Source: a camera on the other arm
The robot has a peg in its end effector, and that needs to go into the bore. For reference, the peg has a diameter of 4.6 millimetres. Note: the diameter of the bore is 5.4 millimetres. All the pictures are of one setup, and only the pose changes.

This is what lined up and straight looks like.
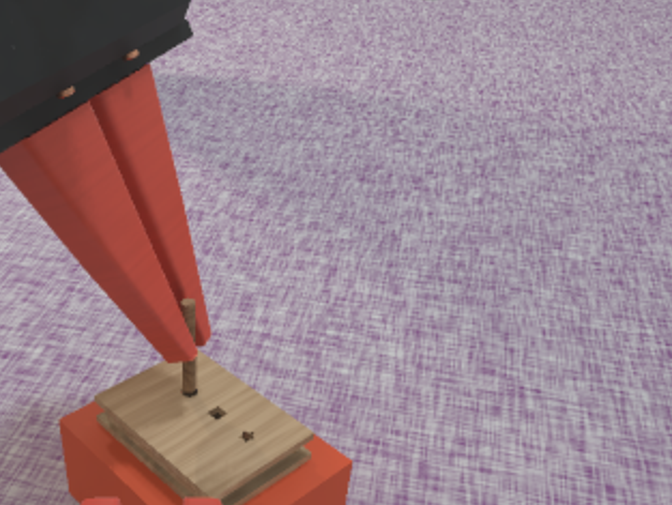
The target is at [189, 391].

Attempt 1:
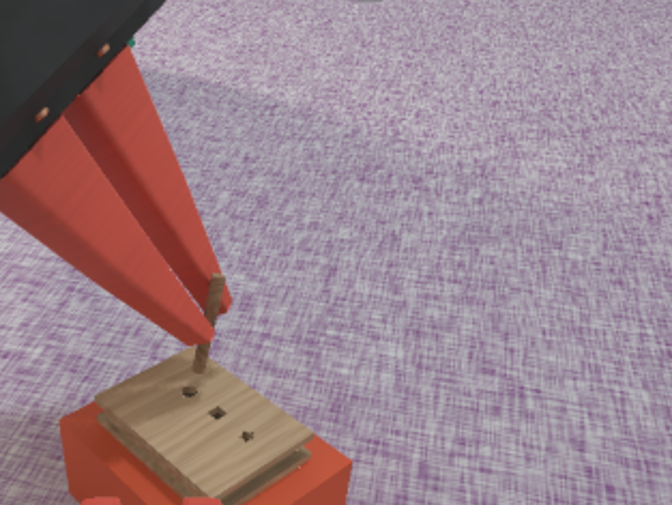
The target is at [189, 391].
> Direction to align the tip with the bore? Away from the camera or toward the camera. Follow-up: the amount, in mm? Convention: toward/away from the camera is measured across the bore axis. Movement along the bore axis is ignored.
toward, 4.6 mm
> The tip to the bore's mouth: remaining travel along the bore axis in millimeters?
5.3 mm

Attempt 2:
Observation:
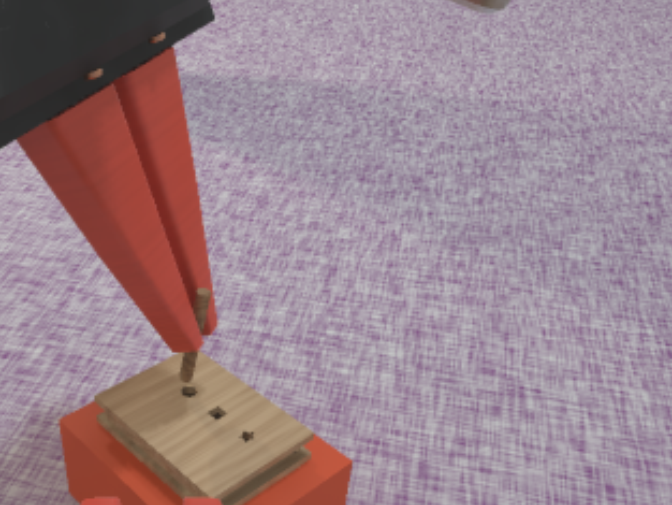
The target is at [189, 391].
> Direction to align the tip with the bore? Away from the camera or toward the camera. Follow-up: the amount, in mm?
toward, 0.7 mm
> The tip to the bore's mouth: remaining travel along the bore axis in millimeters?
5.4 mm

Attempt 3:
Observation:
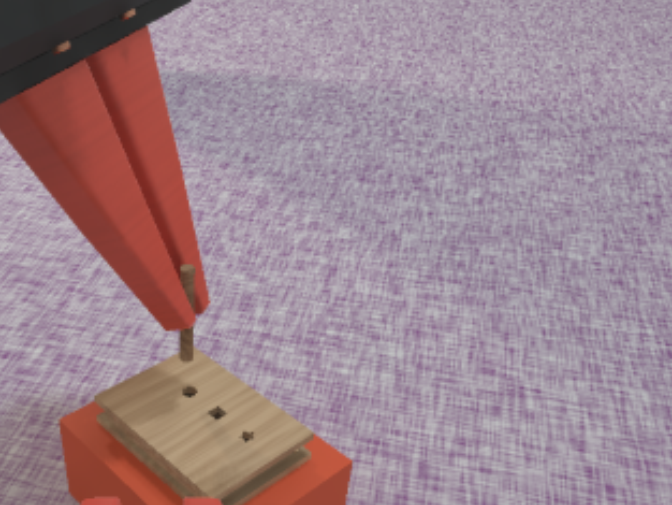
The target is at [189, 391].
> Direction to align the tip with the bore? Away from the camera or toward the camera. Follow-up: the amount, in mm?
toward, 3.8 mm
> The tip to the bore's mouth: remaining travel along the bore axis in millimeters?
11.6 mm

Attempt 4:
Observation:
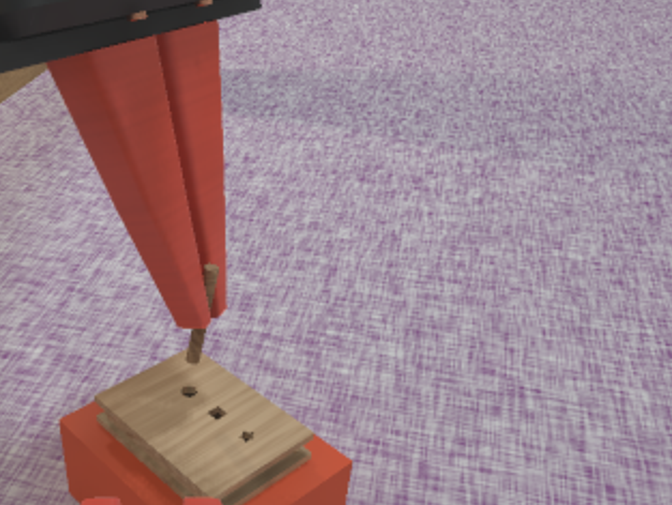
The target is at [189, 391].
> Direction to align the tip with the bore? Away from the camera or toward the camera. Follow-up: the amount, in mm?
away, 2.1 mm
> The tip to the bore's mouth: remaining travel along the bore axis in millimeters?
15.2 mm

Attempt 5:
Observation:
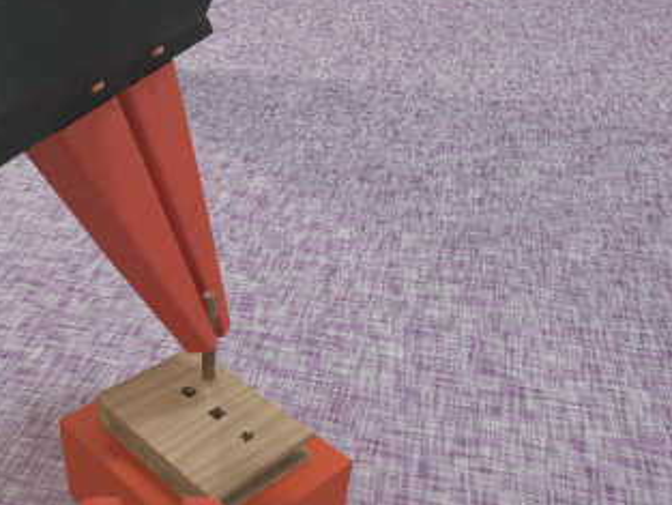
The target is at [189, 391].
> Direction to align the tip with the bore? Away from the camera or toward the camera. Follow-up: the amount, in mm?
toward, 7.3 mm
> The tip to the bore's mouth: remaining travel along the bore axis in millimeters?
0.7 mm

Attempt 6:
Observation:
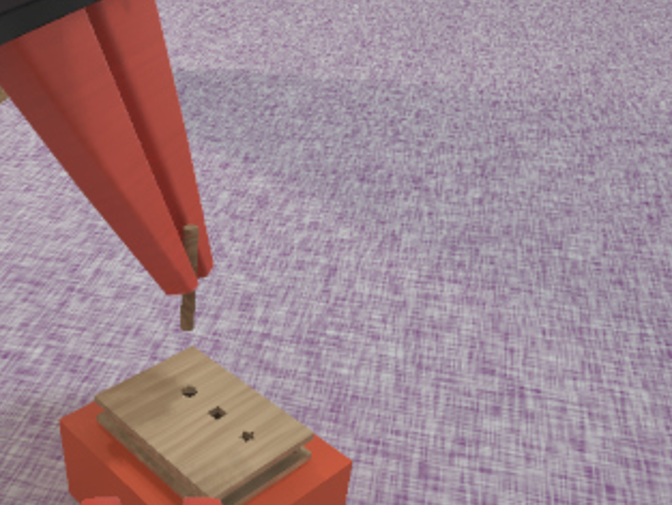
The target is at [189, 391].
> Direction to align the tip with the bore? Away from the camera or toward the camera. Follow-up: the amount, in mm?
toward, 3.1 mm
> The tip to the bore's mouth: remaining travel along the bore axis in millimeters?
24.5 mm
